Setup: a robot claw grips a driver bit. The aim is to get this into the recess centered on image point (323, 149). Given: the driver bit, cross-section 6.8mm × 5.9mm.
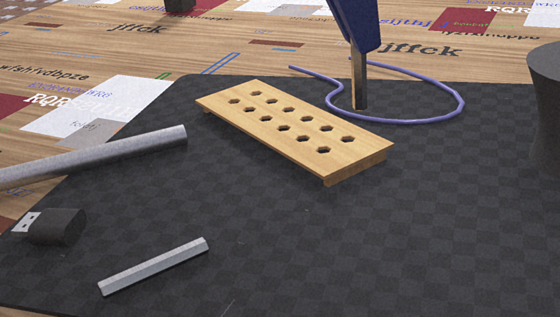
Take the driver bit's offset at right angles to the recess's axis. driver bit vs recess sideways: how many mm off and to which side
17.9 mm, right

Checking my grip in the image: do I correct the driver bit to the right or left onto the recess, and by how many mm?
Left, 17.9 mm

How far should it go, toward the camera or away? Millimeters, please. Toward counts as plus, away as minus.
-1.8 mm

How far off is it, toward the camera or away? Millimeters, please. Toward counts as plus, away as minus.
+1.8 mm
